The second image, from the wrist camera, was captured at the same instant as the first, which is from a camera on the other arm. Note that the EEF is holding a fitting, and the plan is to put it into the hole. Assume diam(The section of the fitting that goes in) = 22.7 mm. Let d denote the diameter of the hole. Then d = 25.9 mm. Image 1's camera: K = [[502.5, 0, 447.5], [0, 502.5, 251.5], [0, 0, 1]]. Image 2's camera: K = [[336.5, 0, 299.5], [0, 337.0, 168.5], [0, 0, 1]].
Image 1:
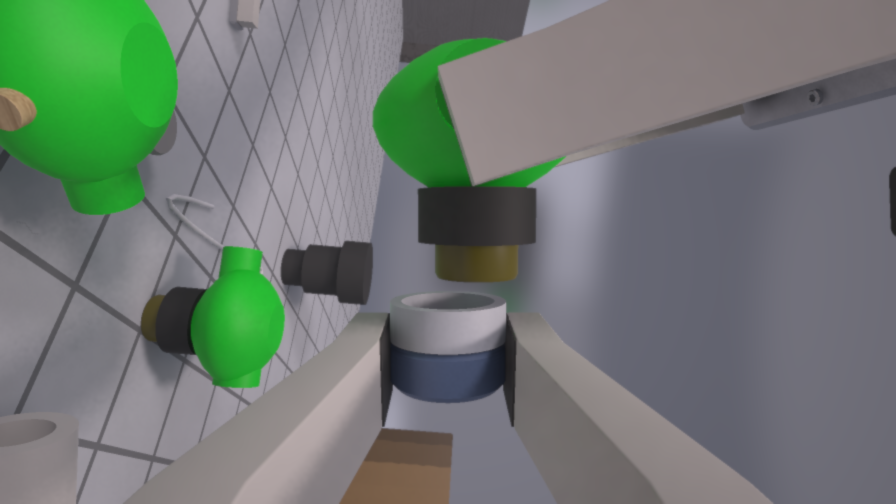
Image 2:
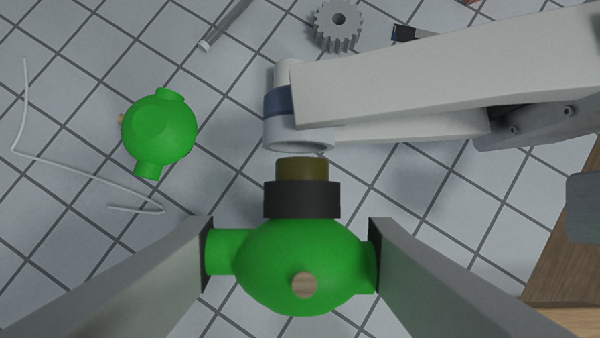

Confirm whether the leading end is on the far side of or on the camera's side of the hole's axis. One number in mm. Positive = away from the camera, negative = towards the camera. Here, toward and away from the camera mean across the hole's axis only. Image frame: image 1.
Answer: -1.2

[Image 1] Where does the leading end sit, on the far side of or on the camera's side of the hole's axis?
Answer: camera's side

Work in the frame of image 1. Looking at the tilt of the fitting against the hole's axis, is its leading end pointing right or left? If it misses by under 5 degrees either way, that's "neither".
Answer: neither
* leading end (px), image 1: [476, 276]
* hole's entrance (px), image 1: [448, 300]
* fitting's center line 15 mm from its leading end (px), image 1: [476, 222]
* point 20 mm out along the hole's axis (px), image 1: [448, 228]
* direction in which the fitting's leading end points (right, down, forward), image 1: [0.00, 1.00, 0.08]
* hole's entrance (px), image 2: [298, 147]
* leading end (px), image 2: [302, 160]
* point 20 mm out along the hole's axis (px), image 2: [298, 192]
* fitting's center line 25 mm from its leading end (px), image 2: [301, 220]
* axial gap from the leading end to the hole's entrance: 6.8 mm
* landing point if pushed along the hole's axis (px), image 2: [302, 144]
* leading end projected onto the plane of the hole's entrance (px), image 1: [476, 301]
